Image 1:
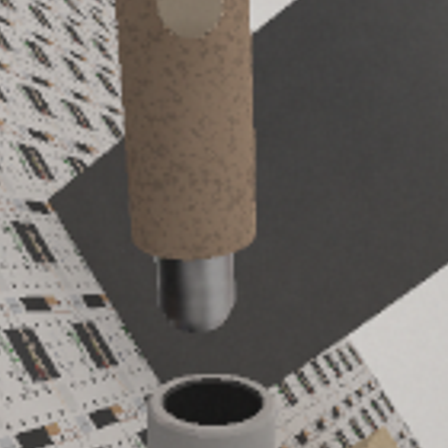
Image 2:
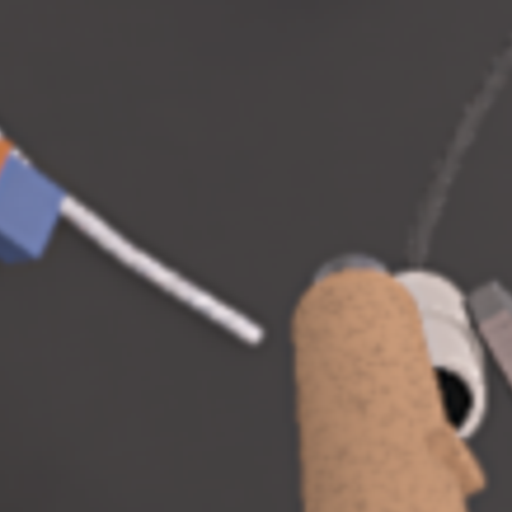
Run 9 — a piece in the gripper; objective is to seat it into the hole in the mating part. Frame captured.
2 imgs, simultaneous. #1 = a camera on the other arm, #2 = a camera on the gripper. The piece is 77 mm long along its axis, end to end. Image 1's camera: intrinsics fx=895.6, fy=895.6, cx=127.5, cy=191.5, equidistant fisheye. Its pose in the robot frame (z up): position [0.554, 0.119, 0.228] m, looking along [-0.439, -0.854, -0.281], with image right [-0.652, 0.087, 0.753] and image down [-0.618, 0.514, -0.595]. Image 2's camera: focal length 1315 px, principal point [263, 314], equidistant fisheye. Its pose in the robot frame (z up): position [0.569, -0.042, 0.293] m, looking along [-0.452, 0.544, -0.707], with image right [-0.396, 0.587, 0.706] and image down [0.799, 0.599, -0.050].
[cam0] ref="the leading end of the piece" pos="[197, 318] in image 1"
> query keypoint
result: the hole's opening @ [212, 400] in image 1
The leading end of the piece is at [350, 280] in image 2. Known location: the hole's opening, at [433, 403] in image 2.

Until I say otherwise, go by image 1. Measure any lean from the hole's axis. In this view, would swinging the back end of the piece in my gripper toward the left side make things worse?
Yes

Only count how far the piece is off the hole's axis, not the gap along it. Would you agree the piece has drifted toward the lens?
No

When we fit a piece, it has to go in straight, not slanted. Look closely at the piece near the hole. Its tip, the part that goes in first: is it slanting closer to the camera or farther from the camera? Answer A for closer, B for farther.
B

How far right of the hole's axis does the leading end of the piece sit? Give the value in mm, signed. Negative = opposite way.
-1.7

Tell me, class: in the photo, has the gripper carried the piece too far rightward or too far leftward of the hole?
It has carried it too far leftward.
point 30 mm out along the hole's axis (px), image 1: [216, 78]
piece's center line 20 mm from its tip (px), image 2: [364, 373]
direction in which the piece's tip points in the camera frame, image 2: [-0.01, -0.48, 0.88]
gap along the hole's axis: 0.7 mm
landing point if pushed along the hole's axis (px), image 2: [350, 278]
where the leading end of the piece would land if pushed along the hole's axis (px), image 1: [197, 324]
